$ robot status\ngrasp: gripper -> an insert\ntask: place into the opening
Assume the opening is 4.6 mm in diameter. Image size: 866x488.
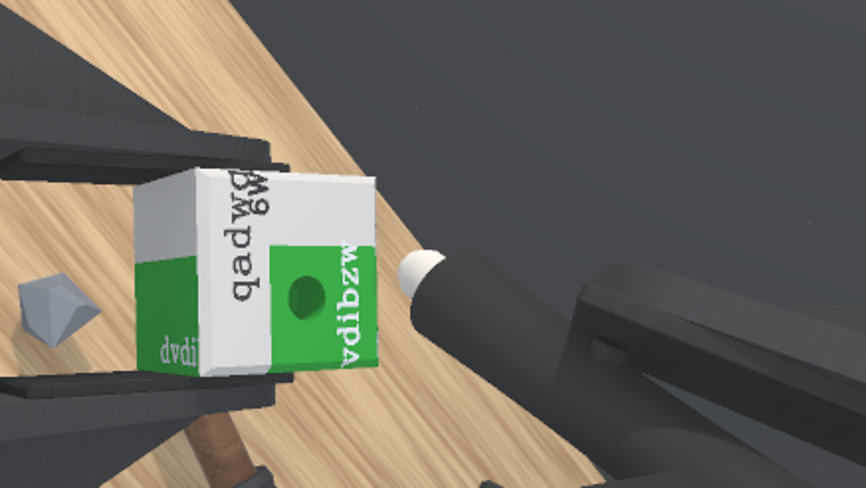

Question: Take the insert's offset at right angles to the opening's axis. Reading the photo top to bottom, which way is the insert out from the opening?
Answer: Toward the top

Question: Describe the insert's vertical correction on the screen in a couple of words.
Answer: Move it down

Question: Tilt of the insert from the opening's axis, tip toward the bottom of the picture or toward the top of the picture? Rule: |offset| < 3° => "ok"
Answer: up

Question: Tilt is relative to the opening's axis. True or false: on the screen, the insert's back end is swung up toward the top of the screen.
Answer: False

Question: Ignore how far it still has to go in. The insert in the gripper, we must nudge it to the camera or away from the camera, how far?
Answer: Away from the camera, 1.5 mm.

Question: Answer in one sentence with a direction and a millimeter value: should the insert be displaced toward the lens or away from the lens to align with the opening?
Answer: It should be displaced 1.5 mm away from the lens.
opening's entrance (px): (306, 298)
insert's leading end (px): (412, 266)
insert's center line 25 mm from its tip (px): (658, 447)
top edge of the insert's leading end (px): (418, 250)
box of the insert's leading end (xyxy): [397, 250, 427, 282]
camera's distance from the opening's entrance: 9.7 cm
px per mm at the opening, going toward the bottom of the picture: 9.8

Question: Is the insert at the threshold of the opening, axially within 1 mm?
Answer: no
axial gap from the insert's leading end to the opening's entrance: 17.9 mm
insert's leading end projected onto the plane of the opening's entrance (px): (293, 275)
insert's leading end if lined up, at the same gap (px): (428, 294)
